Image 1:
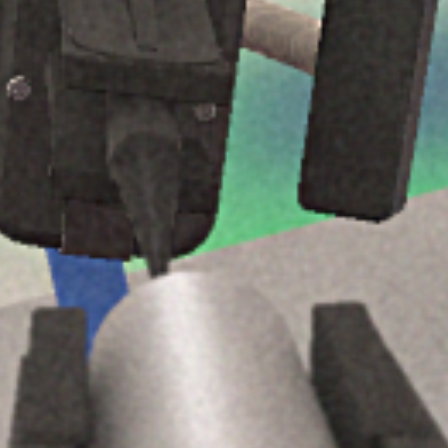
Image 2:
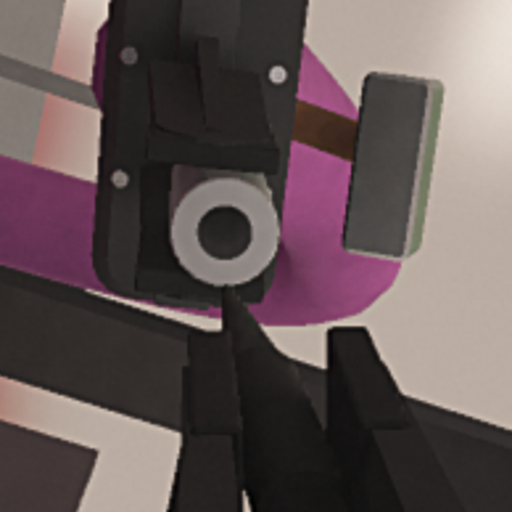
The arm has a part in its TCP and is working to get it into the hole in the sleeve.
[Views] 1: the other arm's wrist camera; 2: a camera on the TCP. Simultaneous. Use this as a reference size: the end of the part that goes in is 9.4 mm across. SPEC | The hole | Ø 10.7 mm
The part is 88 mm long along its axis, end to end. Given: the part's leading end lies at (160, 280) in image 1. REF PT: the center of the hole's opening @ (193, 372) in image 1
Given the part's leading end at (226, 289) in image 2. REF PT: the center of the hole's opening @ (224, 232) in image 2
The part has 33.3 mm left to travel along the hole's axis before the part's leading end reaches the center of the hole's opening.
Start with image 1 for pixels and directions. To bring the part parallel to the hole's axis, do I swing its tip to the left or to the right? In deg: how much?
1 deg right

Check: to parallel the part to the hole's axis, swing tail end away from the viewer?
yes

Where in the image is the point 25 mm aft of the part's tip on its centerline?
(152, 214)

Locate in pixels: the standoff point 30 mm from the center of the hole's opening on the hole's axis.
(176, 283)

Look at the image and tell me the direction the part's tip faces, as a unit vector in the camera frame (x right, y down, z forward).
[0.06, 0.43, -0.90]

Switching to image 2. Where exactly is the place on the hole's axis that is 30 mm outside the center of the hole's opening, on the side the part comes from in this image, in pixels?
(230, 274)

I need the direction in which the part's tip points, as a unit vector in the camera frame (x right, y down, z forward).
[-0.16, -0.37, 0.92]

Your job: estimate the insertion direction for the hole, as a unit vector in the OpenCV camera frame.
[-0.10, -0.37, 0.92]

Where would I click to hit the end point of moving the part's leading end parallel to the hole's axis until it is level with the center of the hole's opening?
(220, 241)

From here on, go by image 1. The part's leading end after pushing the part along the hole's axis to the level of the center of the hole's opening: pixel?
(175, 378)

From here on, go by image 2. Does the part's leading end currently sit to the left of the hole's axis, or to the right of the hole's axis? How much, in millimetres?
1 mm left

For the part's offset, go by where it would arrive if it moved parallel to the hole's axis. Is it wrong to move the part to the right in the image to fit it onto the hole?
No
